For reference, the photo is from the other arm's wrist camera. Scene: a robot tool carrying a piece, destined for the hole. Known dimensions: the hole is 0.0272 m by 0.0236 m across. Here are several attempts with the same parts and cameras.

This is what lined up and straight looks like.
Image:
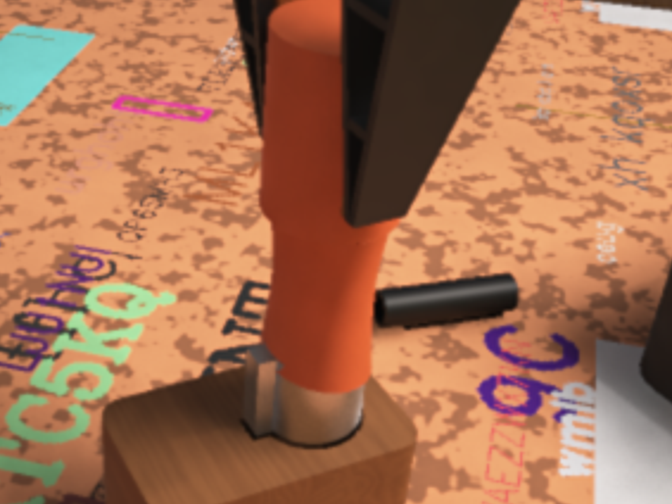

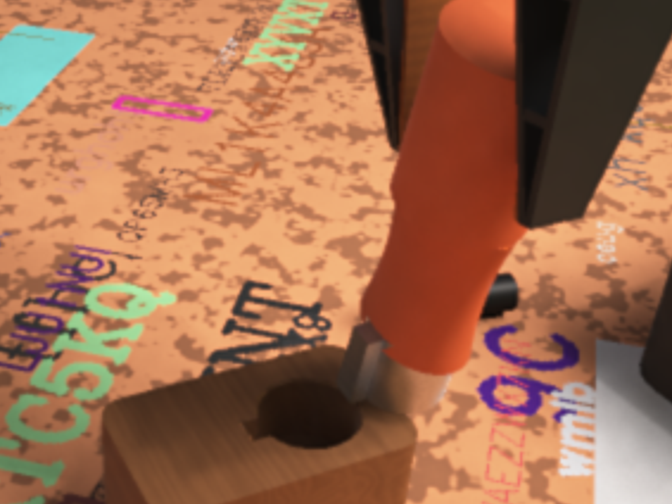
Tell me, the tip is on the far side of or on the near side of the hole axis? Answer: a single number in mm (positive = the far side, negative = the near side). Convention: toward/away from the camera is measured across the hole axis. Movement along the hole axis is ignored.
13.0
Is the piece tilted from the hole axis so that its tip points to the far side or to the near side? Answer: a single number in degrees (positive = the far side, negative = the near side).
9
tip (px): (396, 377)
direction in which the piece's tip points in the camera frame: [-0.12, 0.69, 0.71]

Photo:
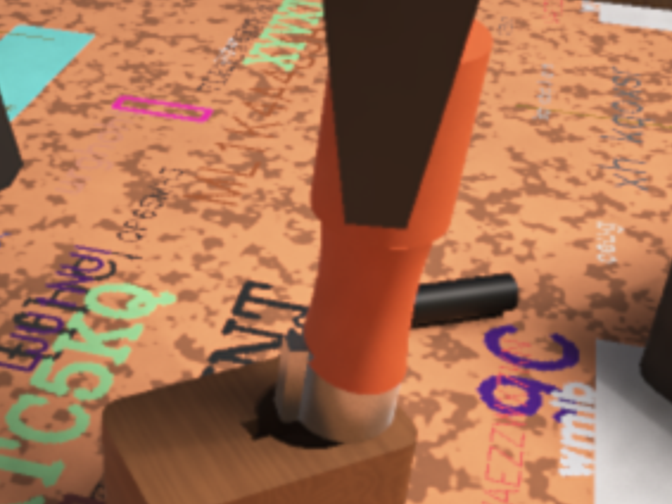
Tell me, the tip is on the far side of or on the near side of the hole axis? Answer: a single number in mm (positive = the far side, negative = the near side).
1.6
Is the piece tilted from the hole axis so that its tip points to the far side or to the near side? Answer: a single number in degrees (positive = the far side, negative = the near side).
1
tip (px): (342, 408)
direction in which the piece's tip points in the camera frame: [-0.07, 0.79, 0.61]

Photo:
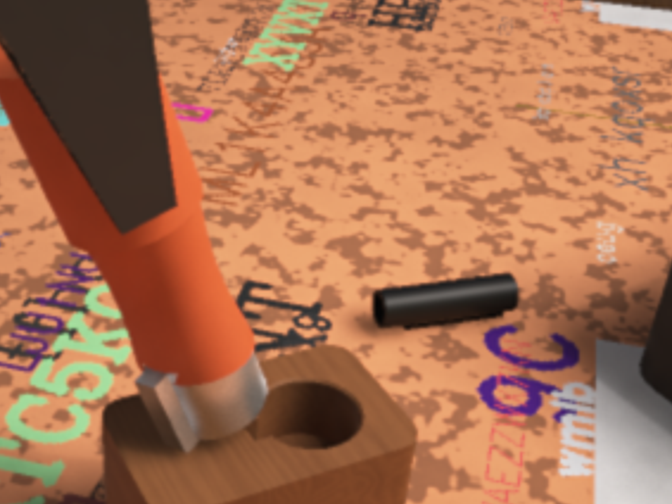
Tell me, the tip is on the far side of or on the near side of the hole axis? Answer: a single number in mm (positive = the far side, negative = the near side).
-4.5
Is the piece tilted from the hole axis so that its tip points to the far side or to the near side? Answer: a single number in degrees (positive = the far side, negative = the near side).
4
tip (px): (218, 404)
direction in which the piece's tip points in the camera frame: [0.30, 0.75, 0.59]

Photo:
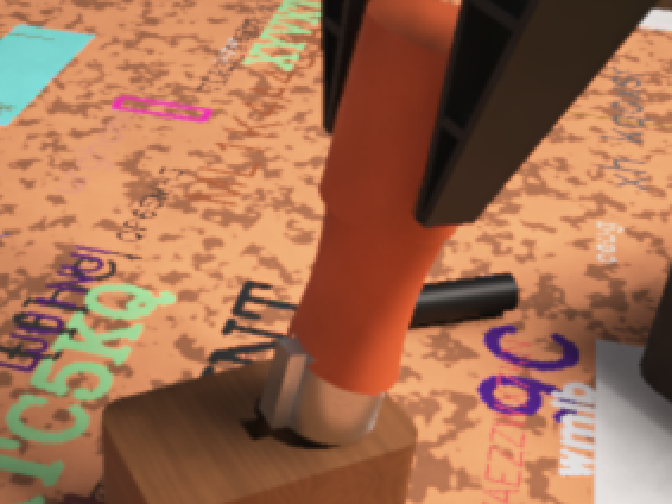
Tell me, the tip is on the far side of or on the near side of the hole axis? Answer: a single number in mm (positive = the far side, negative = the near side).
-1.4
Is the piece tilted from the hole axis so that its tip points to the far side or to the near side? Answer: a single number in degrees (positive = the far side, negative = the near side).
-2
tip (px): (323, 411)
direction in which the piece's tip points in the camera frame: [-0.19, 0.81, 0.56]

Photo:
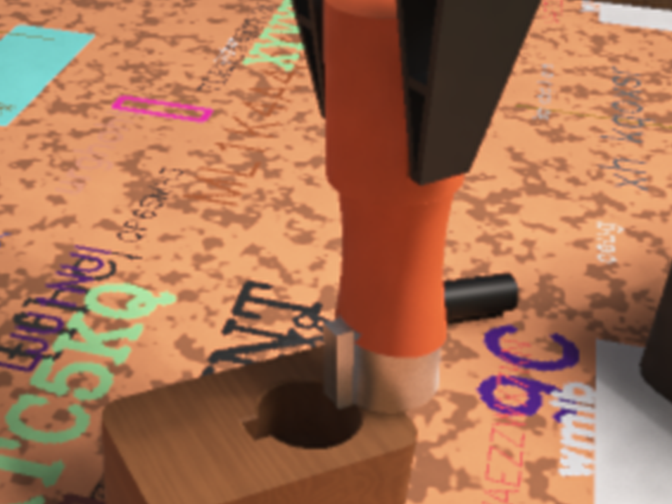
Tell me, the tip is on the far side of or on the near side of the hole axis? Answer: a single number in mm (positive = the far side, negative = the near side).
11.7
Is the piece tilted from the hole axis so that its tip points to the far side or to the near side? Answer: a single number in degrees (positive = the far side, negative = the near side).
-2
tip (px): (388, 384)
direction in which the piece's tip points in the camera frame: [0.06, 0.84, 0.54]

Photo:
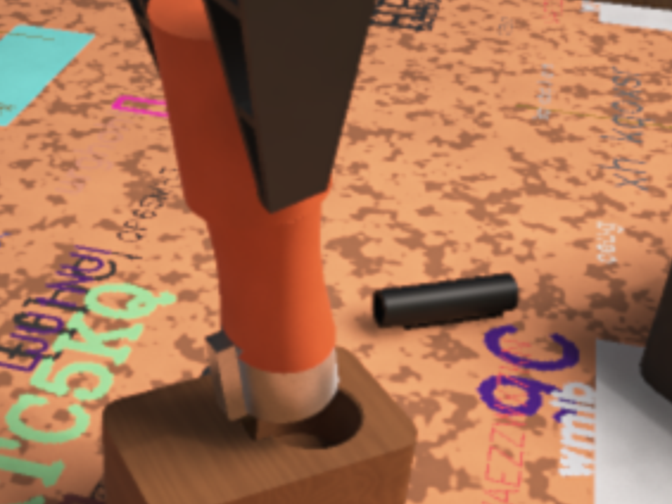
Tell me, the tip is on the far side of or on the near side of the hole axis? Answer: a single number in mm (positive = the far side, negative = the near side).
-4.0
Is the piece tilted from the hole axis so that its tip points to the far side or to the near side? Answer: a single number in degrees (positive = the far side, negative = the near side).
6
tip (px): (285, 386)
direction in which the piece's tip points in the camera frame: [0.14, 0.75, 0.65]

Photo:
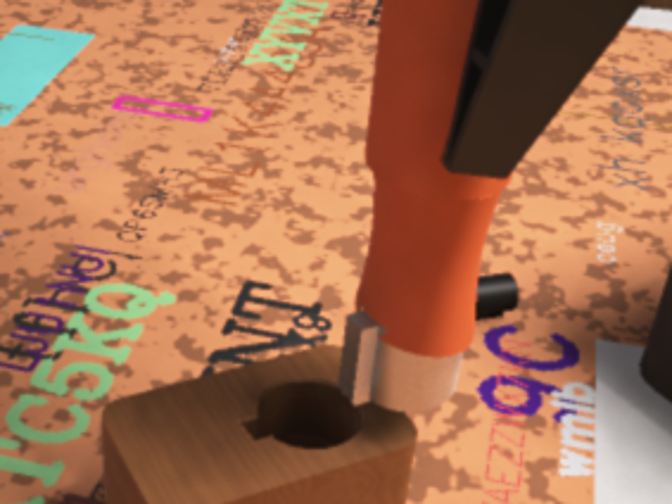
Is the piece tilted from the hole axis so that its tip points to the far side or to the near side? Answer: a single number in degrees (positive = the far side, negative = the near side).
0
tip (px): (403, 379)
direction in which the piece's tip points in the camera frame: [-0.03, 0.81, 0.58]
